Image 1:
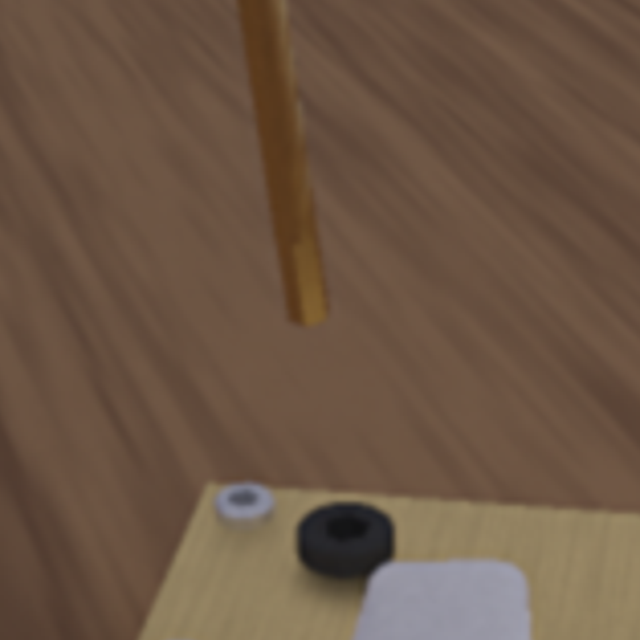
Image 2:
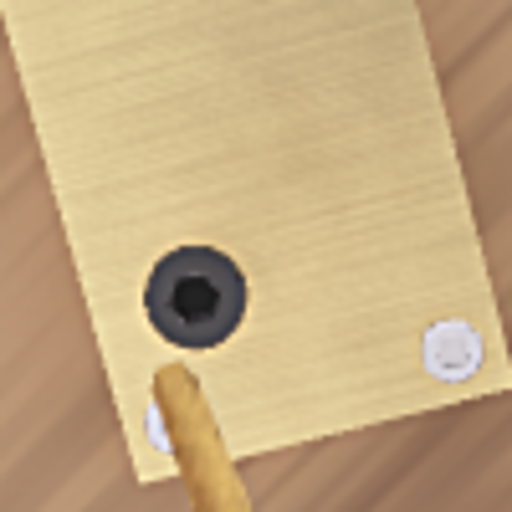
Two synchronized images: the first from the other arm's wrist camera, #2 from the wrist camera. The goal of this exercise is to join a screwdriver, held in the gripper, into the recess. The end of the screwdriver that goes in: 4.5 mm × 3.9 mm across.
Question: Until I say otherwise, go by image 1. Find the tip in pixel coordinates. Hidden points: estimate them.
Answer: (309, 316)
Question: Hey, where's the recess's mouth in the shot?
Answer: (345, 525)
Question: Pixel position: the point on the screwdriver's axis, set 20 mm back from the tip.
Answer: (282, 144)
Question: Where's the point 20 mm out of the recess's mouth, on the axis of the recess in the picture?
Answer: (339, 359)
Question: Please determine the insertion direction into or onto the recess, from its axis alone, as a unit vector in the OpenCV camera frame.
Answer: [0.01, 0.84, 0.54]
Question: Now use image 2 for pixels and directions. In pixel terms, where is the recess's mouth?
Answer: (195, 300)
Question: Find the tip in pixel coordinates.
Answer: (173, 382)
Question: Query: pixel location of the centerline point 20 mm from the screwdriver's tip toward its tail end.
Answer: (193, 436)
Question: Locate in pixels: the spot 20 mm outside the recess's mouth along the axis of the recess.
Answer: (188, 335)
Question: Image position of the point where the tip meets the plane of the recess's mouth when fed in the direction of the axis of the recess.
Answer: (182, 337)
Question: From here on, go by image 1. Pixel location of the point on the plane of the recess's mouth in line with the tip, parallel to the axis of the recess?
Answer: (317, 511)
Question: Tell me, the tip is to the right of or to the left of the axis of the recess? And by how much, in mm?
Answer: 2.8 mm left
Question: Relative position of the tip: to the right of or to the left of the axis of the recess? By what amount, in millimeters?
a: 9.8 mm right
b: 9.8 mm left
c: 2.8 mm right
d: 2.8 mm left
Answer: d
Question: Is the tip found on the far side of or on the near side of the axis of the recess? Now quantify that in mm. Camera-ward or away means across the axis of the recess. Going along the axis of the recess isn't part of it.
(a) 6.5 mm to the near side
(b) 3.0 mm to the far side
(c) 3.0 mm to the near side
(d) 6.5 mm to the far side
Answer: b
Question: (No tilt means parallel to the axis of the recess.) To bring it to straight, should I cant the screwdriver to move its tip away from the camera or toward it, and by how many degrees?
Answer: Tip toward the camera, 5.4°
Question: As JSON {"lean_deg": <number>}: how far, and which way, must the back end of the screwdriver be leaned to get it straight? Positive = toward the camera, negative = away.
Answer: {"lean_deg": -5.4}
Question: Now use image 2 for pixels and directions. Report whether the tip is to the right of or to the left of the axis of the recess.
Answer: left
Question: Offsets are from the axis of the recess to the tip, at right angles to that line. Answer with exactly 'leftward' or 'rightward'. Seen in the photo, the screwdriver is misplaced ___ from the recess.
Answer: leftward
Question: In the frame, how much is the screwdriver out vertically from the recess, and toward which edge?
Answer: 3.9 mm, toward the bottom edge
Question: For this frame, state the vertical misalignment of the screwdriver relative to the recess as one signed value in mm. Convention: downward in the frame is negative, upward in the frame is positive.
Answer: -3.9 mm
